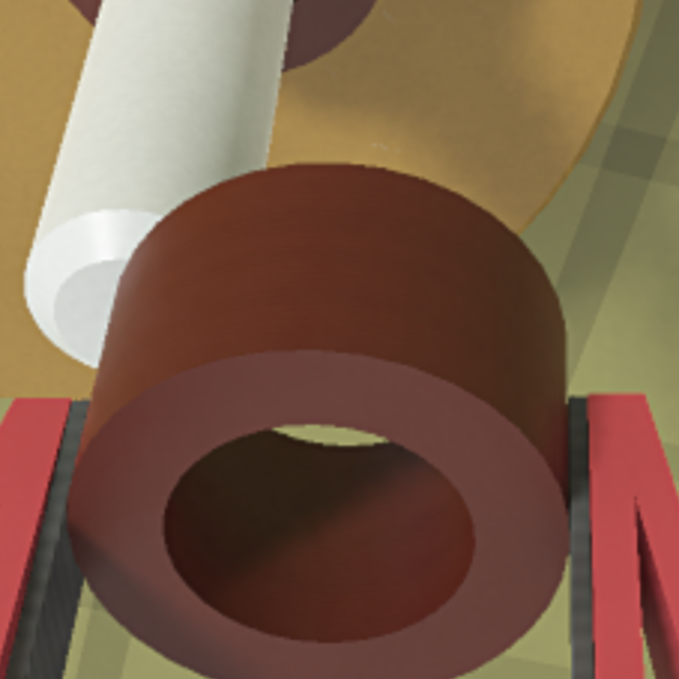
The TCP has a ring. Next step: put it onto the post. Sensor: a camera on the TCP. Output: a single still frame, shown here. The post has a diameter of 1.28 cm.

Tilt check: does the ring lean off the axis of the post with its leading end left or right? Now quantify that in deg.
0°
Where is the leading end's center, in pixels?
(340, 343)
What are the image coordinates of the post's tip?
(129, 318)
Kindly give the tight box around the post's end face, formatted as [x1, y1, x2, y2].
[53, 259, 204, 374]
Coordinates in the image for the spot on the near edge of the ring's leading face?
(377, 163)
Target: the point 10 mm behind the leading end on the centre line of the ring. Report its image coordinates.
(327, 463)
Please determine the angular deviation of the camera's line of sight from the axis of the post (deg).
41°
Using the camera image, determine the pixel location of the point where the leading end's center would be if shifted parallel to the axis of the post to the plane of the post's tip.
(342, 323)
